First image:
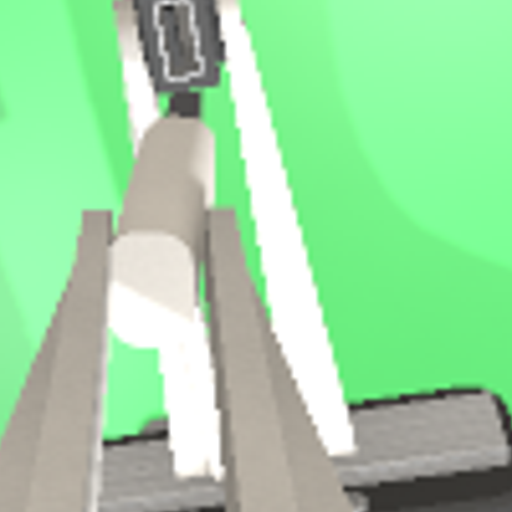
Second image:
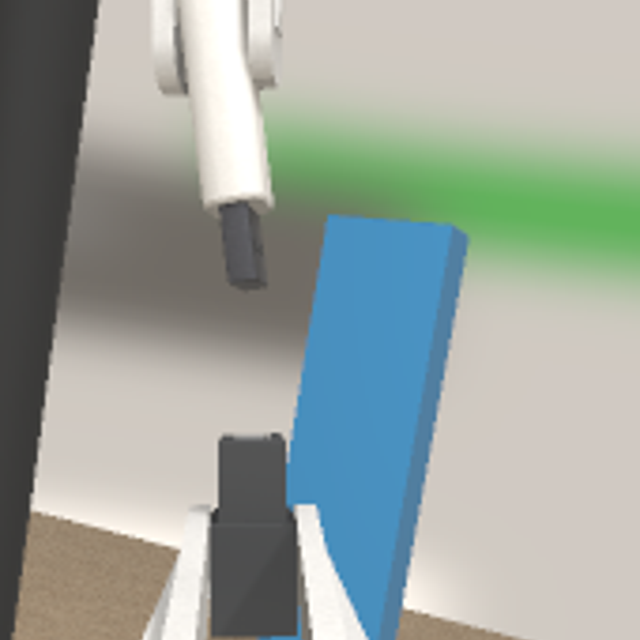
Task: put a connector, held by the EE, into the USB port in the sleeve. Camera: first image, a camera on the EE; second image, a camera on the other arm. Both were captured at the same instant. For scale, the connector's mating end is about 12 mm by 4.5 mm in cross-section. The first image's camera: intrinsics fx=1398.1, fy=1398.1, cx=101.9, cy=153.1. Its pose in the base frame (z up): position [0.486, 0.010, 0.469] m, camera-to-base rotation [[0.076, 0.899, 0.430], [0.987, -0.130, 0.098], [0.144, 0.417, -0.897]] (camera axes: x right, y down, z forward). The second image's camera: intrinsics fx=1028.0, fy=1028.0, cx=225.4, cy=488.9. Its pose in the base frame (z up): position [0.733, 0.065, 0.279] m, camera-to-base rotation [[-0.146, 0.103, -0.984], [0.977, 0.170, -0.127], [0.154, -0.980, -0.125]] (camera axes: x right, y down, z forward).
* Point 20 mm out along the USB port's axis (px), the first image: (181, 89)

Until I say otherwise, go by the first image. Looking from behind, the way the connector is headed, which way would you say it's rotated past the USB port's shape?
Clockwise.
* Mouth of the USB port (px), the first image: (178, 39)
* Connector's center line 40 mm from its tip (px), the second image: (216, 28)
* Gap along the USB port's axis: 24 mm

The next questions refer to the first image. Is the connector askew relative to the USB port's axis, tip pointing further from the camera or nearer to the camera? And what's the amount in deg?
Further, 2°

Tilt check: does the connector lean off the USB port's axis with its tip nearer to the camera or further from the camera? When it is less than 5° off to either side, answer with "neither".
neither
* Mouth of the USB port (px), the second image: (251, 436)
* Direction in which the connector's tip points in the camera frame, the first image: [0.15, -0.42, 0.90]
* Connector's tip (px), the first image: (187, 130)
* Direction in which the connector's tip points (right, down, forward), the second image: [0.13, 0.99, 0.06]

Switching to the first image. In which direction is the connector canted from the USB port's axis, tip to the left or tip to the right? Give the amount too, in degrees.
Right, 7°

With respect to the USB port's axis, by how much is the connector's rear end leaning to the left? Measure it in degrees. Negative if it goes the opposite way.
+7

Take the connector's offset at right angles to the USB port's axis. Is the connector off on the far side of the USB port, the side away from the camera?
Yes
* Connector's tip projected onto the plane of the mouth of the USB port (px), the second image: (250, 438)
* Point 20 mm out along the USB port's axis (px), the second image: (250, 314)
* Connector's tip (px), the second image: (249, 285)
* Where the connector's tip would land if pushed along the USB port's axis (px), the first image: (182, 66)
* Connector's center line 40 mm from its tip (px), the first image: (155, 267)
